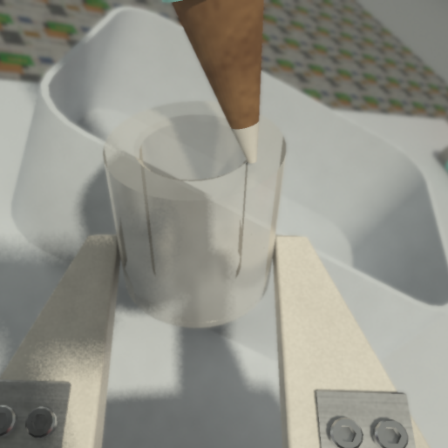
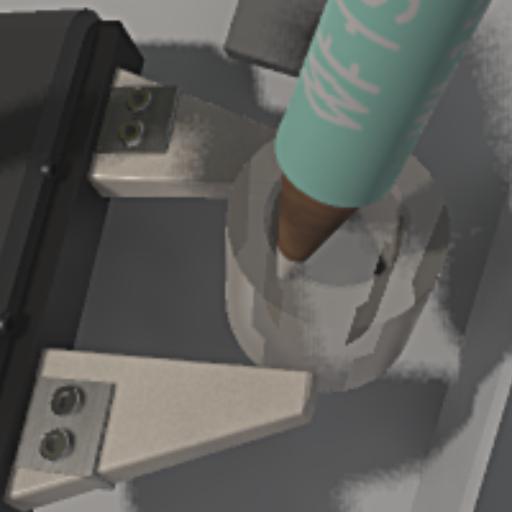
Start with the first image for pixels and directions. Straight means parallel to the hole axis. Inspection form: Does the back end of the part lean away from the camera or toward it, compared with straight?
The back end leans 9.8° away from the camera.

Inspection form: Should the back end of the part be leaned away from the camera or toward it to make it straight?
The back end should be leaned 9.8° toward the camera.

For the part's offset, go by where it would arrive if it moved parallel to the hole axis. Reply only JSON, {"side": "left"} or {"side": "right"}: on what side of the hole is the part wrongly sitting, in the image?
{"side": "right"}

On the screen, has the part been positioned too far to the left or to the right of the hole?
It has been positioned too far to the right.

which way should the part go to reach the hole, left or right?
left

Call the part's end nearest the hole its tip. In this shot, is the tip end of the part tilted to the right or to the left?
It's tilted to the right.

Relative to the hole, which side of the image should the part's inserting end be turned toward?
Left

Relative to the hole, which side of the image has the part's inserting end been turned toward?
Right

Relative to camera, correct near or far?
Far
